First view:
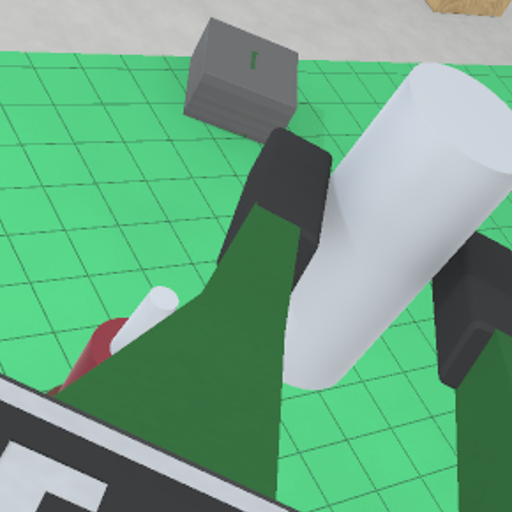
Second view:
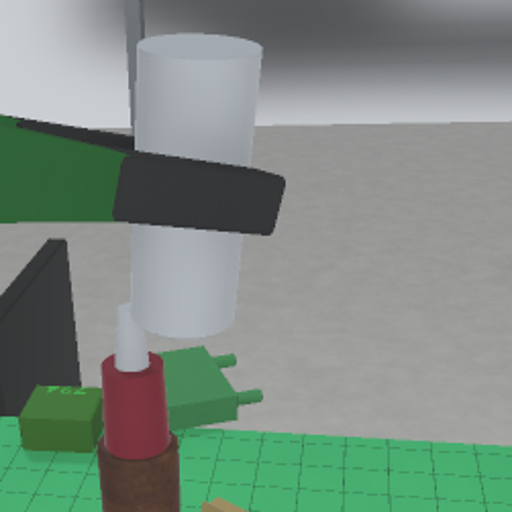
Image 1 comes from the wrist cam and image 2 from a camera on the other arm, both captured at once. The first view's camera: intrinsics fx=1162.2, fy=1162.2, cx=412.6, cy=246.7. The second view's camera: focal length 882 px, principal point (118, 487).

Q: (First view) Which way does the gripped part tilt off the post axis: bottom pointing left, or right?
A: left
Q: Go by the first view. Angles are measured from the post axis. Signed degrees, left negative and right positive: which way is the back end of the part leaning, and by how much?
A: +5°
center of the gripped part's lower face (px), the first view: (289, 336)
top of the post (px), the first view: (164, 298)
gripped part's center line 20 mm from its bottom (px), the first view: (381, 227)
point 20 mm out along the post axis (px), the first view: (229, 180)
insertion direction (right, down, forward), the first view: [-0.48, 0.66, 0.58]
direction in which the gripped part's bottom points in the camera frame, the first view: [-0.56, 0.64, 0.53]
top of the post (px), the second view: (128, 307)
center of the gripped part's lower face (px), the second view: (181, 315)
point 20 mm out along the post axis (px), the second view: (120, 184)
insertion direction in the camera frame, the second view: [0.07, 0.82, 0.57]
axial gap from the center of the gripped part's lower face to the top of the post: 3 mm
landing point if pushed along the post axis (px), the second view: (182, 336)
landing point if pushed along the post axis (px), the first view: (278, 354)
